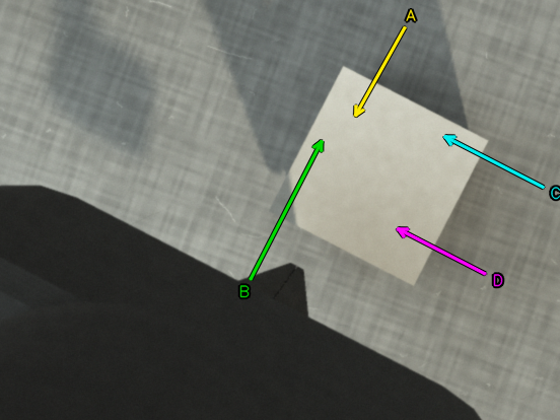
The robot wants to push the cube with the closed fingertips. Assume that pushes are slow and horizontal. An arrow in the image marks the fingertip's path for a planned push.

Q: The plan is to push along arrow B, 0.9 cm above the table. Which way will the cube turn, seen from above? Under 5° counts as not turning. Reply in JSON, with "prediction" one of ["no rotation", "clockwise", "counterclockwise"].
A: {"prediction": "clockwise"}
